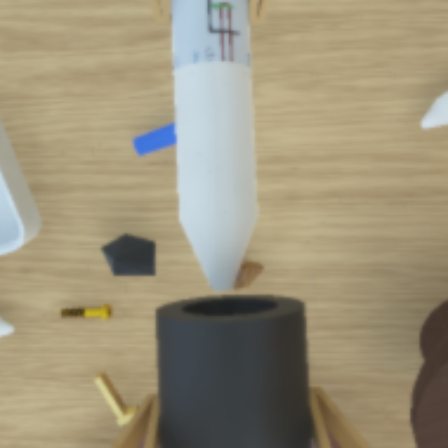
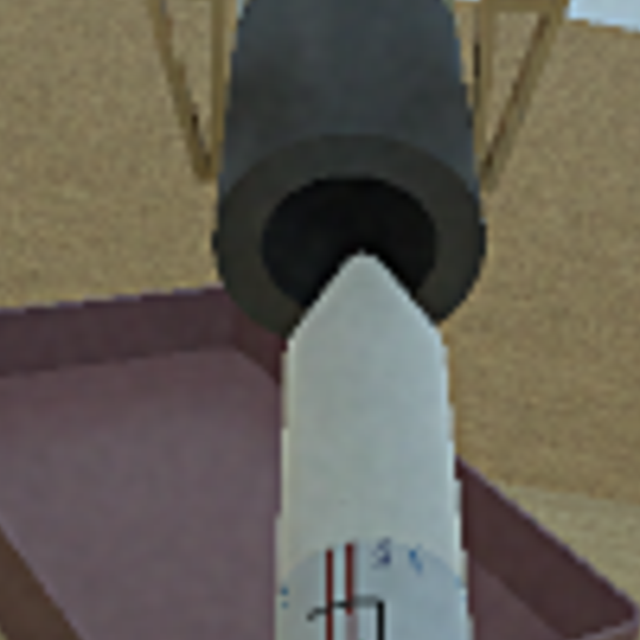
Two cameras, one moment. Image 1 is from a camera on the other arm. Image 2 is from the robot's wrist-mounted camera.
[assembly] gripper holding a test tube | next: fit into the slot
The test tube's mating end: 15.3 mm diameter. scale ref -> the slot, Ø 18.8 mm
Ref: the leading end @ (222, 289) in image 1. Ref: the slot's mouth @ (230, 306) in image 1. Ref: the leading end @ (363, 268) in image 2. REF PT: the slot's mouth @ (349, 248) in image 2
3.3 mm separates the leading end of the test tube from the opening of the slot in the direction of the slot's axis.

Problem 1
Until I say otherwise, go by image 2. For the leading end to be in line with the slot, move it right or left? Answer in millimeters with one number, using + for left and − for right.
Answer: 1
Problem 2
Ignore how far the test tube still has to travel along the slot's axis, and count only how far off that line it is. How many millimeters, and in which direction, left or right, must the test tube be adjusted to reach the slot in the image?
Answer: 1 mm, left
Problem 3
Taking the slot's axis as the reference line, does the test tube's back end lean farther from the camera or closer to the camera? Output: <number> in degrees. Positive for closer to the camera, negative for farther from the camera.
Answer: -1.0
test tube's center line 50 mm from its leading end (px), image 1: (211, 36)
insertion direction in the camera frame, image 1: [0.04, 1.00, -0.04]
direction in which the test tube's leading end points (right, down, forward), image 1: [0.04, 1.00, -0.06]
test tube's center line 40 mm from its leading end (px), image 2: (371, 578)
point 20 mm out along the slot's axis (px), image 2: (351, 377)
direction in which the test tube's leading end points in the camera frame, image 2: [-0.01, -0.59, 0.81]
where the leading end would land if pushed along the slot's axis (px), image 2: (362, 249)
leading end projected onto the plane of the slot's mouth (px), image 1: (222, 306)
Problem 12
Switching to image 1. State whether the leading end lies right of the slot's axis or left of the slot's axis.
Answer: left
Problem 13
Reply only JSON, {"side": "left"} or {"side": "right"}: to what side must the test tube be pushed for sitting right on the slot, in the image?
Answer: {"side": "right"}
